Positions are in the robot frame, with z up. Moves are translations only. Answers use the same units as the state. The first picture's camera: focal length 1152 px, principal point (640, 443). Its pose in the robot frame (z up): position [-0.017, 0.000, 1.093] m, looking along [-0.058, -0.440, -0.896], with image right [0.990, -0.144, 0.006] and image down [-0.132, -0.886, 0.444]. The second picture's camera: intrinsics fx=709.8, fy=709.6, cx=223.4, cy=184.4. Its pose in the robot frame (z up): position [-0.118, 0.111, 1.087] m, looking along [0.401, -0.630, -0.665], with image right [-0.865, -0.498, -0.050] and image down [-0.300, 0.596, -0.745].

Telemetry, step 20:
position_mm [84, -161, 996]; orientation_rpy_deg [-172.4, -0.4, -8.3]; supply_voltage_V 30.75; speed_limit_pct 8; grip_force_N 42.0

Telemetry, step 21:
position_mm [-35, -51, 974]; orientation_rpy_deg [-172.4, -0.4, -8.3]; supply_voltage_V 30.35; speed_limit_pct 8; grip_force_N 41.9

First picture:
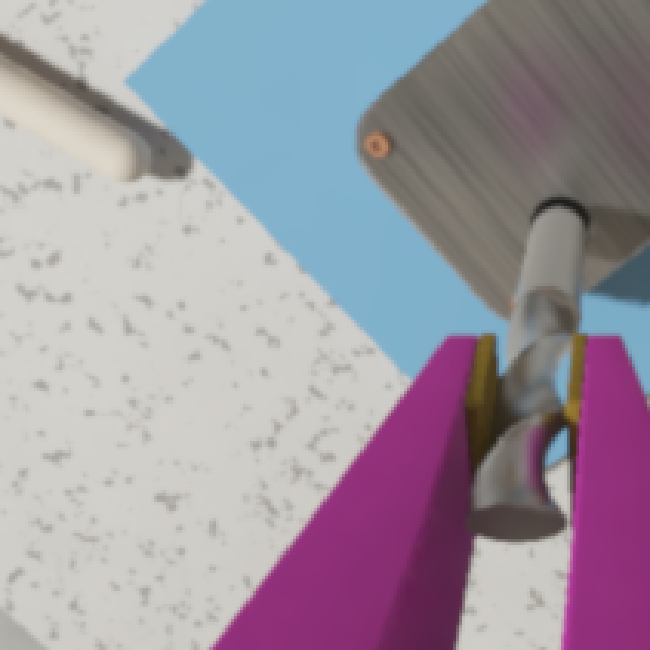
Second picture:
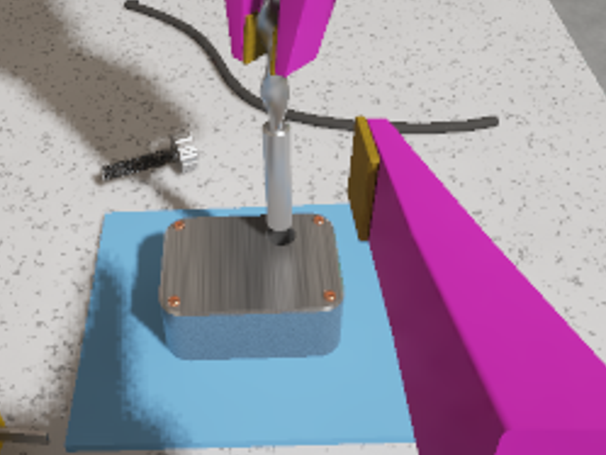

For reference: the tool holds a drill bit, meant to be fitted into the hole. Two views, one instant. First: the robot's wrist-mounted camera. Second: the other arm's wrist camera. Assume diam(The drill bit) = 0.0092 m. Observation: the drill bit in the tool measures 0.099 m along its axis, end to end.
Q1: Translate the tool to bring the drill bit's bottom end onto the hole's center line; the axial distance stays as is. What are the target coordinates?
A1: [-35, -52, 974]
